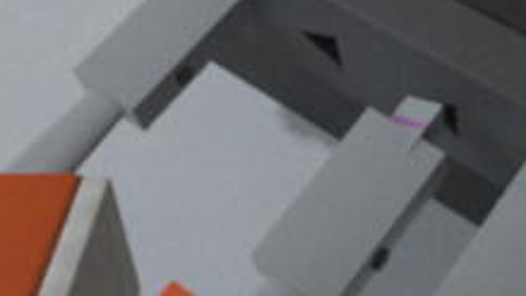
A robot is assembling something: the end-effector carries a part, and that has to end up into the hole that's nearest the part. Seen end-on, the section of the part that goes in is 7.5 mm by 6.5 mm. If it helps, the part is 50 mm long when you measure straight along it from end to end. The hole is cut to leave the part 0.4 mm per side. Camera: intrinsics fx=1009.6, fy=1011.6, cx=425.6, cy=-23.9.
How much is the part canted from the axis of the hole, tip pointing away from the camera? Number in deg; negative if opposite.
0
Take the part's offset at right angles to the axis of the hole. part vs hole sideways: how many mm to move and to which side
1.4 mm, right
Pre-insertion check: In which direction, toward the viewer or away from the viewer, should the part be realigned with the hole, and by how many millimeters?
Away from the viewer, 3.7 mm
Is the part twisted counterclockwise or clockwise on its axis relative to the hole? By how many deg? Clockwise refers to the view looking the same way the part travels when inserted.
Clockwise, 2°
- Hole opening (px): [441, 113]
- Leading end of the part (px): [432, 109]
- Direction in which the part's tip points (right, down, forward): [0.57, -0.68, 0.46]
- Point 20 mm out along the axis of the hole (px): [361, 217]
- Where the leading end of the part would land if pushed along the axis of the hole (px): [439, 100]
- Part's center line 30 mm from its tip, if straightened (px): [304, 276]
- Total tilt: 0°
